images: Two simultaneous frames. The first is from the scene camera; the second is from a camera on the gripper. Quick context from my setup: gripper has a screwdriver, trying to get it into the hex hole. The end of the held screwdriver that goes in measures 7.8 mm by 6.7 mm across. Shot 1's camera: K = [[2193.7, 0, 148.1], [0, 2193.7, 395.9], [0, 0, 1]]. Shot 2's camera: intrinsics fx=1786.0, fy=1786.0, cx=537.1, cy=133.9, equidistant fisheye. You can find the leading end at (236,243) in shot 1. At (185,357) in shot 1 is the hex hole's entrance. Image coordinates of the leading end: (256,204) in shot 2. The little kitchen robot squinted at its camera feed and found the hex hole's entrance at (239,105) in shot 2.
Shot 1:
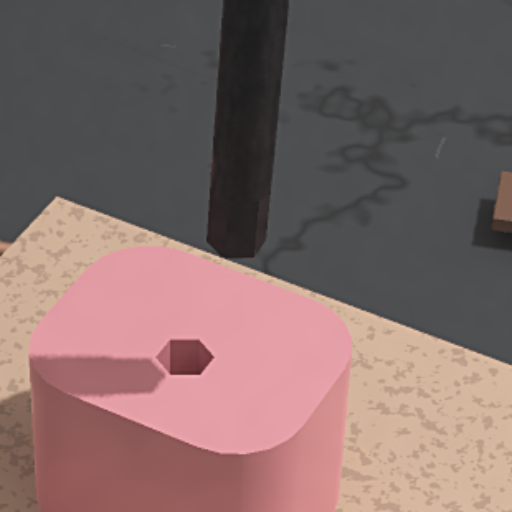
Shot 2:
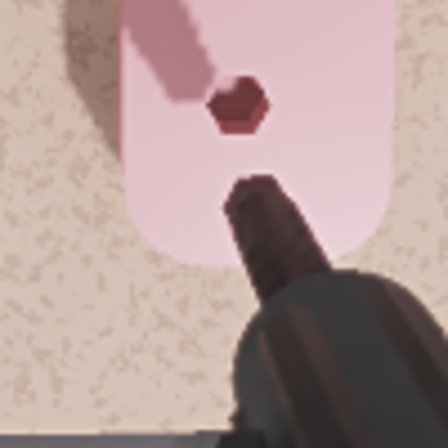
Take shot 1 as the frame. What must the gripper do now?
Tilt the screwdriver's tail end 2.0° to the left, pivoting on its leading end. Twist it 3.9° clockwise, as seen from its tail end. Move the screwdriver 6.4 mm to the left and 3.7 mm further from the camera. Then guide it straight in.
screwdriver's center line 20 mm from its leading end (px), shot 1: (246,120)
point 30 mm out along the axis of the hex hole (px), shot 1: (187,188)
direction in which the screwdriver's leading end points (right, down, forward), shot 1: [-0.03, 0.70, 0.71]
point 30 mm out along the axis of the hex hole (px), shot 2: (265,147)
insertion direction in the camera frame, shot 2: [-0.26, -0.16, 0.95]
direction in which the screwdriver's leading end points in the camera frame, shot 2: [-0.27, -0.20, 0.94]
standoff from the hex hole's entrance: 24.1 mm
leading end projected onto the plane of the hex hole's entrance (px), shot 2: (236,164)
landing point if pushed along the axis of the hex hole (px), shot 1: (231,376)
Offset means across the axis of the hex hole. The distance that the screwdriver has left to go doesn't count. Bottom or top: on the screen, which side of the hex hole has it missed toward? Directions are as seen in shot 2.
bottom
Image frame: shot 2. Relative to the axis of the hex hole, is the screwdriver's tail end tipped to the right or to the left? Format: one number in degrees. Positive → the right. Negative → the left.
0.6
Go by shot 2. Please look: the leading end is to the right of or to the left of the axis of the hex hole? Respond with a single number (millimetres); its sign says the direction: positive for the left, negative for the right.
0.6
